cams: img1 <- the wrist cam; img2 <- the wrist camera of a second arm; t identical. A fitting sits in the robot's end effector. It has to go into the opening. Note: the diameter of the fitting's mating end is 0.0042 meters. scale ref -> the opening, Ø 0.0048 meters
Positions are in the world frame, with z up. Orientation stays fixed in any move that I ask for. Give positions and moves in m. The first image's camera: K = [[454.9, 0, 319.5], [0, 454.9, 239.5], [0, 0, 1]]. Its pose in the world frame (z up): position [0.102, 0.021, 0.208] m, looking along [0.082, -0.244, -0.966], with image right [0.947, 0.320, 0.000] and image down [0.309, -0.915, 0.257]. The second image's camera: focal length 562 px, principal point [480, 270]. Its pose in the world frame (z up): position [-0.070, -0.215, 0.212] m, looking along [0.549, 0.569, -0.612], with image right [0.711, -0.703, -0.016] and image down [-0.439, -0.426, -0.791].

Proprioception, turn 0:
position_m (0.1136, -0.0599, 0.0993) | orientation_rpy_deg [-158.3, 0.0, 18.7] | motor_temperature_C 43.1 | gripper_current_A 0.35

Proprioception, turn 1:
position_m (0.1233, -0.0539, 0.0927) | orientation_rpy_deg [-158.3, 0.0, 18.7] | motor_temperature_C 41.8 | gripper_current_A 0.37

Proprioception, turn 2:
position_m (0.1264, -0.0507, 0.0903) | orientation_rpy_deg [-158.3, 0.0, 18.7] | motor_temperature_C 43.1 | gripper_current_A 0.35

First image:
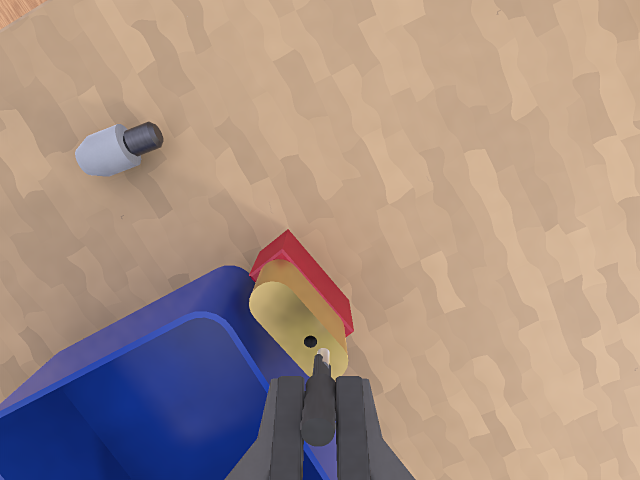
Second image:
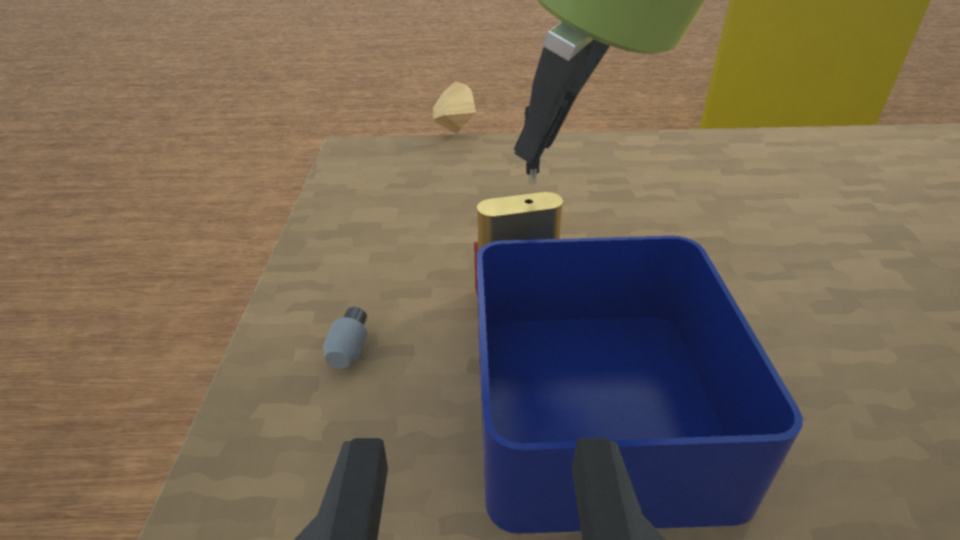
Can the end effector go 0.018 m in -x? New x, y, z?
(0.1084, -0.0507, 0.0903)
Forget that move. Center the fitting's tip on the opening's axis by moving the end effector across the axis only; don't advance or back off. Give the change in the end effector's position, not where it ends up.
(-0.0042, -0.0016, 0.0000)
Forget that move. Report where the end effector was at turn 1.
(0.1233, -0.0539, 0.0927)
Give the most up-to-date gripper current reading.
0.35 A
